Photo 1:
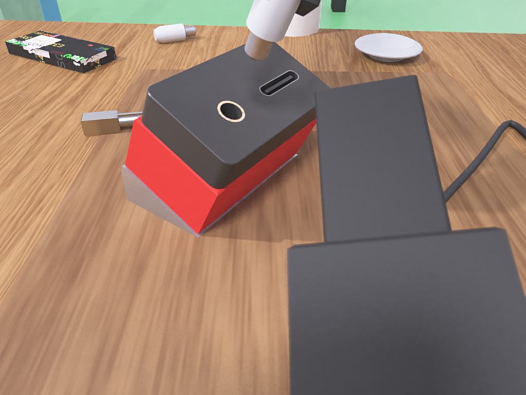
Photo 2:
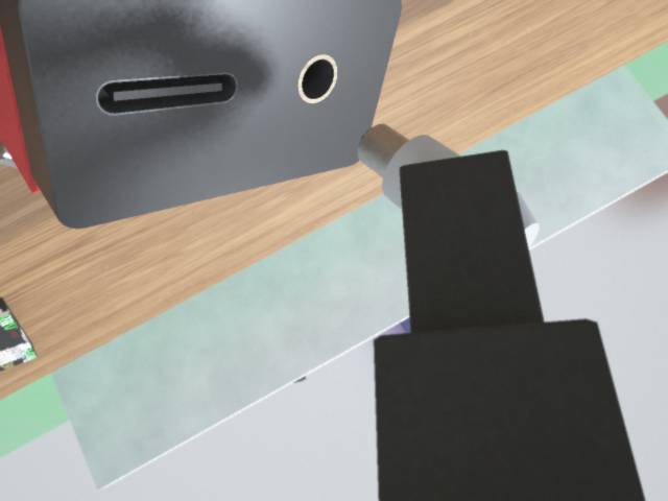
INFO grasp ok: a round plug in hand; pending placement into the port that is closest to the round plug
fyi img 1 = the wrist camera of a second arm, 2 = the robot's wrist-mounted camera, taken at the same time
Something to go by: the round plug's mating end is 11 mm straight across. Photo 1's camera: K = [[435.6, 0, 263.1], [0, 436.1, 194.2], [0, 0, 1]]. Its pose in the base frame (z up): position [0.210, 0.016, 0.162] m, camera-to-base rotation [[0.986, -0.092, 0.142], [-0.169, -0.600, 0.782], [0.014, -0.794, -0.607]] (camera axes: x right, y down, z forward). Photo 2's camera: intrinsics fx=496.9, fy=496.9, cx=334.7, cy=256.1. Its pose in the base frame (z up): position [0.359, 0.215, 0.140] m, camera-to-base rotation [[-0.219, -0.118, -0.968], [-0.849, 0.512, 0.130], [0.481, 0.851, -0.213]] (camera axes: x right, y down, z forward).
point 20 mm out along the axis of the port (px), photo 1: (244, 80)
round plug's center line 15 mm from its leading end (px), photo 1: (266, 26)
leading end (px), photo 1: (254, 54)
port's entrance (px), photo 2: (318, 79)
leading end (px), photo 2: (370, 141)
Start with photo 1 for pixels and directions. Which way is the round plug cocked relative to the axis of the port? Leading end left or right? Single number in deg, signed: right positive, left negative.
0.6
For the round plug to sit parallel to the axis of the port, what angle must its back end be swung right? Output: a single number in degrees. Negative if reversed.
0.6
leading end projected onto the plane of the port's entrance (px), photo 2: (299, 92)
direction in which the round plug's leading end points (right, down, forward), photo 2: [-0.63, -0.58, 0.52]
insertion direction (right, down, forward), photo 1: [-0.36, 0.57, 0.74]
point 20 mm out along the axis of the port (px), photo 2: (363, 109)
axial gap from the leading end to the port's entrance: 30.2 mm
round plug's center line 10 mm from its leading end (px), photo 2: (397, 160)
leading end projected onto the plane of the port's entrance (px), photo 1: (233, 102)
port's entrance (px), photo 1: (231, 111)
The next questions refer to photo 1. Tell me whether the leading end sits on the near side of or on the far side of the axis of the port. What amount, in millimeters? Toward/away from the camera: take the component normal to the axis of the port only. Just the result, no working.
far side, 6.8 mm
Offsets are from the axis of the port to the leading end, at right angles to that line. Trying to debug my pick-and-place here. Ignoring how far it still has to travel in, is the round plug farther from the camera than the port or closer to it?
Farther
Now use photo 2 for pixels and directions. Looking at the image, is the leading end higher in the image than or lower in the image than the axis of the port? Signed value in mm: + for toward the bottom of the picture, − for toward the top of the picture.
5.7
